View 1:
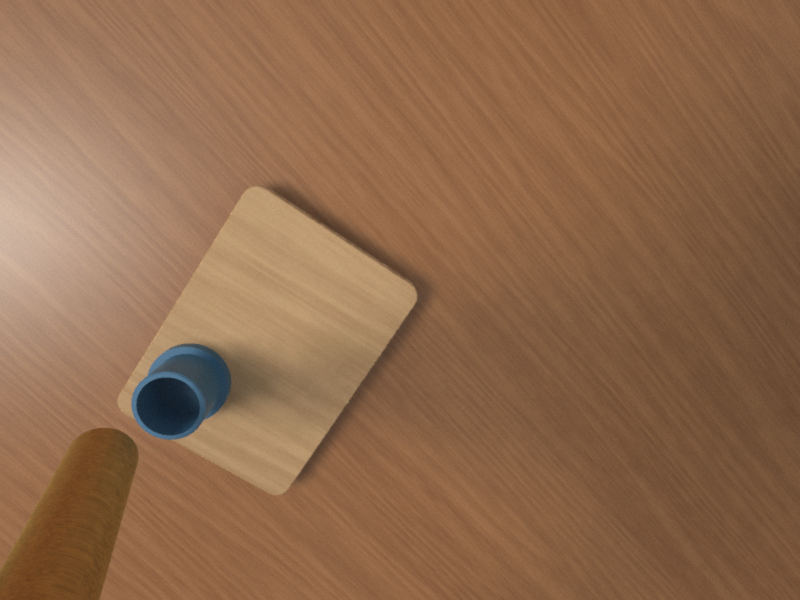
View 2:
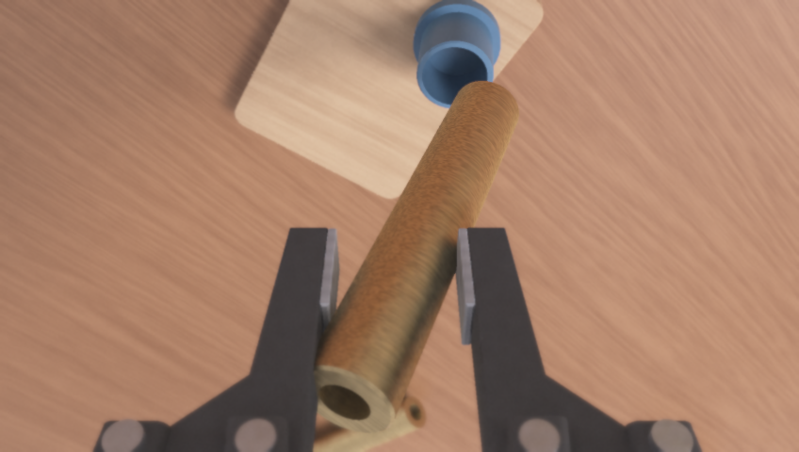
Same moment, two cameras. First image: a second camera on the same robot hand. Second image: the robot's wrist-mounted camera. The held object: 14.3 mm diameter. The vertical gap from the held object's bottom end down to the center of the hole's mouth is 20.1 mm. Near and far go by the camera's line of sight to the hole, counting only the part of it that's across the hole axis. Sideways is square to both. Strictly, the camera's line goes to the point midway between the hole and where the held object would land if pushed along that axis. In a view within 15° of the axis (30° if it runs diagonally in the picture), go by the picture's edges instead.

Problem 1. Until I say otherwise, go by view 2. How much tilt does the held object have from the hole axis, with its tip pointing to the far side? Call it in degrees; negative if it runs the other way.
1

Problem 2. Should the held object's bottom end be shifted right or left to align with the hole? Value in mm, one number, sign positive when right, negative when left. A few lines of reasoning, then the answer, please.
Tip at (486, 110), hole at (454, 77)
Gap along the axis ≈ 20.1 mm
Pushed straight in, it lands at (485, 64)
Its miss has a component of 30.8 px right
Scale that way ≈ 4.22 px/mm
Offset = 30.8 / 4.22 = 7.3 mm
=> -7.3

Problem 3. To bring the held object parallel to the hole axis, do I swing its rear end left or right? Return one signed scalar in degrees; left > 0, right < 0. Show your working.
Tip at (486, 110)
50 mm back along its center line: (408, 269)
If it were straight, that would be at (487, 282)
The difference has a component of 78.6 px left
At about 6.24 px/mm, that's 78.6 / 6.24 = 12.6 mm
Its rear end leans asin(12.6 / 50) = 15° that way, so its tip points right
=> -15

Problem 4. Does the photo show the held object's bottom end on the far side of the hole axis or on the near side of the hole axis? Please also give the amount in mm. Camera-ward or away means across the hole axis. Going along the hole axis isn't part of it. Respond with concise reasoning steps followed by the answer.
View 2: tip at (486, 110), hole at (454, 77)
View 1: tip at (102, 458), hole at (168, 406)
Let g be the gap along the axis, d the offset away from view 2's camera, and s the offset to the right in view 2
s ≈ 7.3 mm
In view 2 it looks 6.7 mm out along the axis: 0.5 g + 0.86 d - 0.04 s = 6.7
In view 1 it looks 16.3 mm out along the axis: 0.48 g - 0.65 d + 0.59 s = 16.3
Solving: g = 20.1 mm, d = -3.6 mm
=> 3.6 mm to the near side

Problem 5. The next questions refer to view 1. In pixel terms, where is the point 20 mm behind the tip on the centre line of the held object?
(81, 509)

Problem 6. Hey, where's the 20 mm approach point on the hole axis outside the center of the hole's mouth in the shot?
(135, 442)

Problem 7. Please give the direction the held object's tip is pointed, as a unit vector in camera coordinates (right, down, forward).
[-0.32, -0.20, 0.93]

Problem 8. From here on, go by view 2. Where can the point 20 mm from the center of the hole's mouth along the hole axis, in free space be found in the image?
(451, 123)

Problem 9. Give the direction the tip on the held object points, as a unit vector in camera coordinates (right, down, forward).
[0.34, -0.63, 0.70]

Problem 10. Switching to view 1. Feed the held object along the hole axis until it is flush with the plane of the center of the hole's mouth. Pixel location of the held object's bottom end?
(139, 420)

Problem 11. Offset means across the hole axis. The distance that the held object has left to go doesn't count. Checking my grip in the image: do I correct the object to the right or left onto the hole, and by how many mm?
Right, 2.8 mm

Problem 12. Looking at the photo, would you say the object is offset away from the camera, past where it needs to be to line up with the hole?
Yes

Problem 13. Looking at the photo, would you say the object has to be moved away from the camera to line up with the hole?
No
